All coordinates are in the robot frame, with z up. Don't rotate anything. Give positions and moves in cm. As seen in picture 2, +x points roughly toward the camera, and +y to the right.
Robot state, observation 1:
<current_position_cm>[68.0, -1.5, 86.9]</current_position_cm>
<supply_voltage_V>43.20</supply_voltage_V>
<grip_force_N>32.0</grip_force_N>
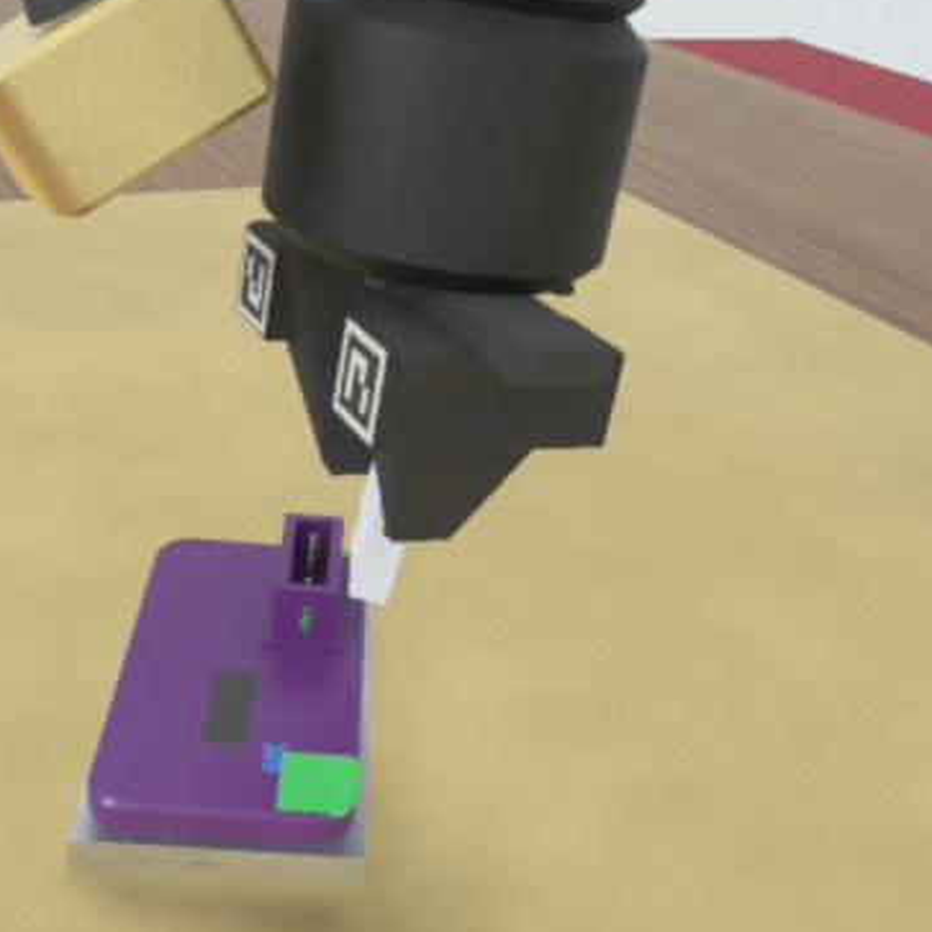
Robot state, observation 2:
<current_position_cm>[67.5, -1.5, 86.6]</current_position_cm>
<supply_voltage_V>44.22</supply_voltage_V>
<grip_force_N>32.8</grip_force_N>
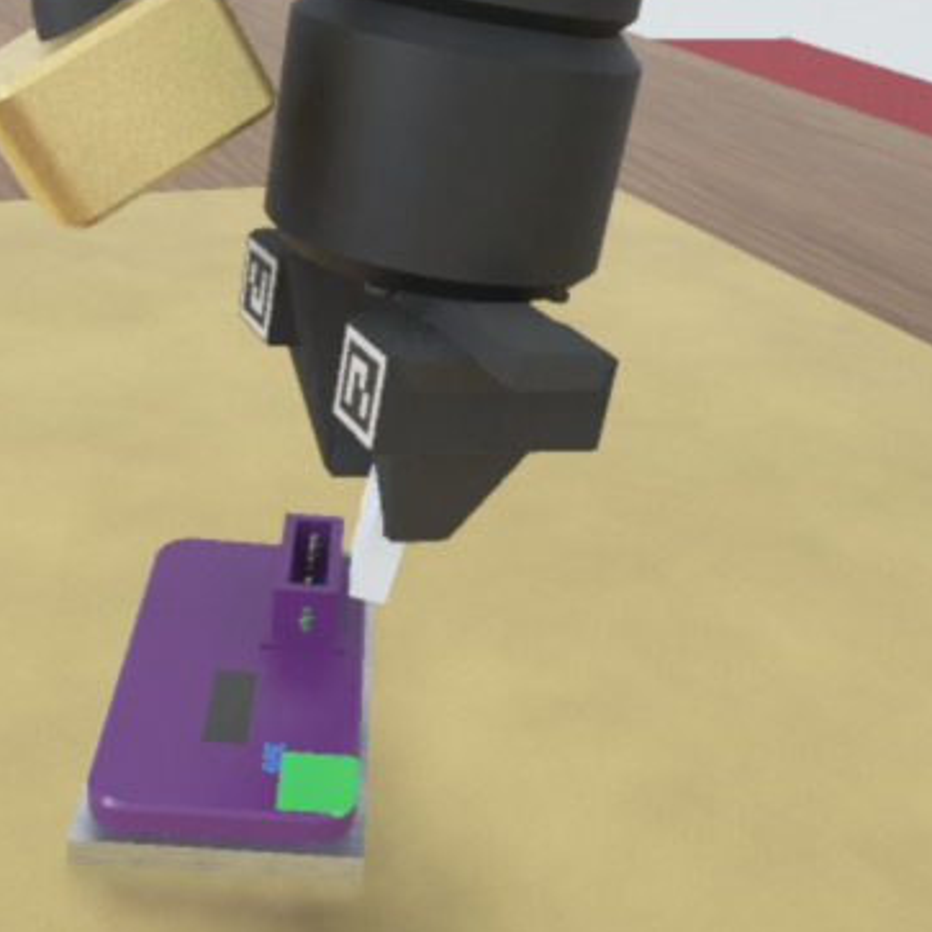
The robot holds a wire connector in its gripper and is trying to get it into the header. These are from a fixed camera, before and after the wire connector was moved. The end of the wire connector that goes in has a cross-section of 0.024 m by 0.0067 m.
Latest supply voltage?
44.22 V

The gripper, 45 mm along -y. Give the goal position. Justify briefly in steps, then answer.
Now at [67.5, -1.5, 86.6]
Move by [0.0, -4.5, 0.0]
x: 67.5 + 0.0 = 67.5
y: -1.5 - 4.5 = -6.0
z: 86.6 + 0.0 = 86.6
Final answer: [67.5, -6.0, 86.6]

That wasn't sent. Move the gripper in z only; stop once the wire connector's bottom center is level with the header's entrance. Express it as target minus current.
[0.0, 0.0, -0.2]

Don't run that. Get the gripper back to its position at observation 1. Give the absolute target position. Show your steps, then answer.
Now at [67.5, -1.5, 86.6]
Move by [0.5, 0.0, 0.3]
x: 67.5 + 0.5 = 68.0
y: -1.5 + 0.0 = -1.5
z: 86.6 + 0.3 = 86.9
Final answer: [68.0, -1.5, 86.9]
